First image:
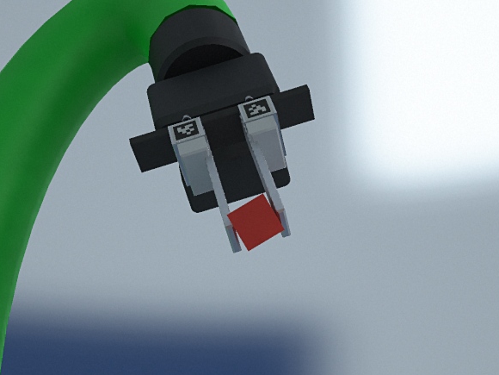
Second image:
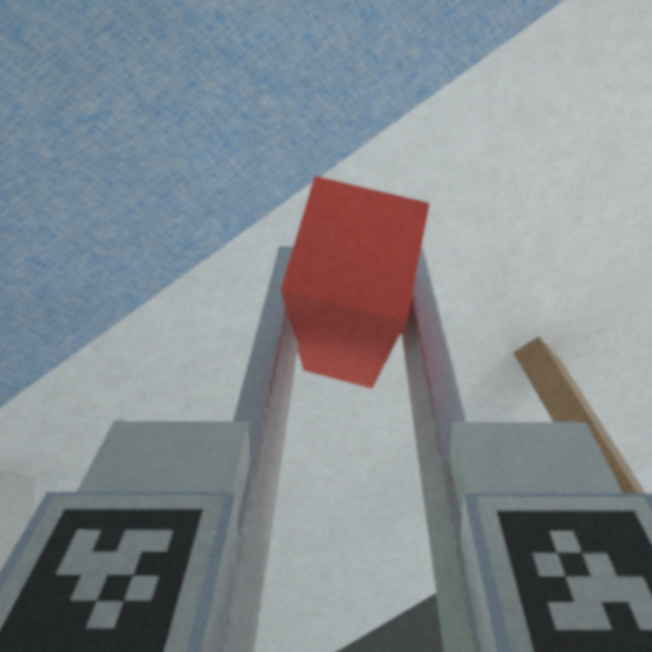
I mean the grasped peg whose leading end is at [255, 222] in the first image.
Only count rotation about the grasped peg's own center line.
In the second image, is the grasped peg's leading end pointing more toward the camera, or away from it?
away
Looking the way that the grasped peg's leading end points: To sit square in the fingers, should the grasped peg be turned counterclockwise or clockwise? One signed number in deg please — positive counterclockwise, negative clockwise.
+13
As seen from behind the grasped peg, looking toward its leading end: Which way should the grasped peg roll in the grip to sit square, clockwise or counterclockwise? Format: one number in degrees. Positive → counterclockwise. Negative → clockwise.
+13
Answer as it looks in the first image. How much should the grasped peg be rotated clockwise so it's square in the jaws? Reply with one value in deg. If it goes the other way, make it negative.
+13
